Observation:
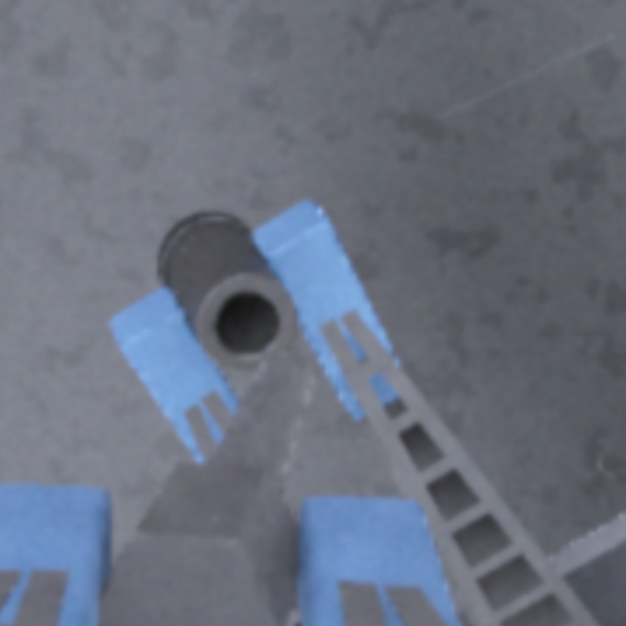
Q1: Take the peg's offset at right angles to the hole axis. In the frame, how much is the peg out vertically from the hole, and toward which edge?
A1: 4.9 mm, toward the bottom edge
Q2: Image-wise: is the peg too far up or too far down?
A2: Too far down
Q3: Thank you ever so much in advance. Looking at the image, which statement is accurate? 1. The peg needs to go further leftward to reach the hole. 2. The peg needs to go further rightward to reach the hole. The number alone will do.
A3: 1
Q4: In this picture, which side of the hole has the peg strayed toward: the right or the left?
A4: It has strayed toward the right.
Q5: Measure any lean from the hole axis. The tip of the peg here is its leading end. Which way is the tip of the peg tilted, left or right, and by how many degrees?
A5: Right, 17 degrees
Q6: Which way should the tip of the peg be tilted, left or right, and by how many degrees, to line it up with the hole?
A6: Left, 17 degrees
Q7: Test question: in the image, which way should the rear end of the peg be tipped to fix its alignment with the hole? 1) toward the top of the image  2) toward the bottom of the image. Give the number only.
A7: 2
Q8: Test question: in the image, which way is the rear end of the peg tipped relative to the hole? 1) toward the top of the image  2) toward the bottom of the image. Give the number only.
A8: 1
